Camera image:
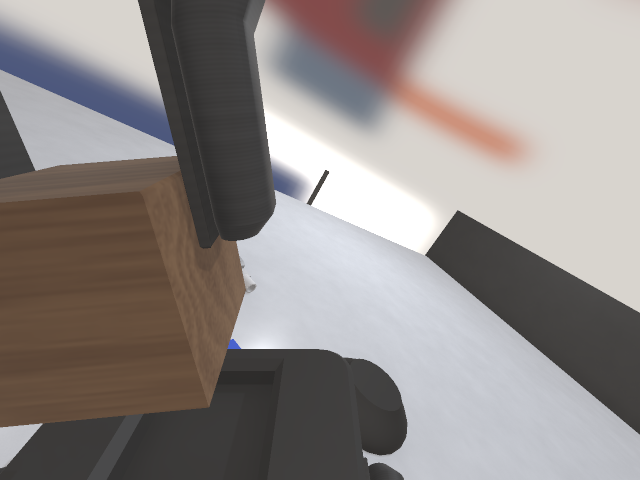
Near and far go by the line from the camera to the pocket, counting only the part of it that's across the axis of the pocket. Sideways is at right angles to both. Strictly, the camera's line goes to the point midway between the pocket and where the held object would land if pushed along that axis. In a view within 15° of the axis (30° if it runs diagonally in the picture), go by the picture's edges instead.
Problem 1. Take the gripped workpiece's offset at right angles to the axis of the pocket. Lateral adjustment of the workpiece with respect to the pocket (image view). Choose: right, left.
Right
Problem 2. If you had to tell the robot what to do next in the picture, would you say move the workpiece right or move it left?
I'd say move it right.
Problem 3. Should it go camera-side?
No.
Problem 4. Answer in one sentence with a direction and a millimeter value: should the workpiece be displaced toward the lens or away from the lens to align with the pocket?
It should be displaced 4.7 mm away from the lens.
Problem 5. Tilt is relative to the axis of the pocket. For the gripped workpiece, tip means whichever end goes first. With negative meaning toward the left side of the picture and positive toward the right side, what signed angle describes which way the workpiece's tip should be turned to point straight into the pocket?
-2.8°
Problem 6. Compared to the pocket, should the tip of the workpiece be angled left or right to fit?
Left.
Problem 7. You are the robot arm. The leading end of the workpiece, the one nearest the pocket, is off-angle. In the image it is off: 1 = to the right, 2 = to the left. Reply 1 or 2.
1
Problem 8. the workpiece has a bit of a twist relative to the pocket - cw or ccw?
ccw
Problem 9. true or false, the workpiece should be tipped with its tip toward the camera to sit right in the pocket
false
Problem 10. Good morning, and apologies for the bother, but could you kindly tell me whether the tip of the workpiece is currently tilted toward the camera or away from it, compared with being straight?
Toward
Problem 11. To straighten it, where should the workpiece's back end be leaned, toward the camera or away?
It should be leaned toward the camera.
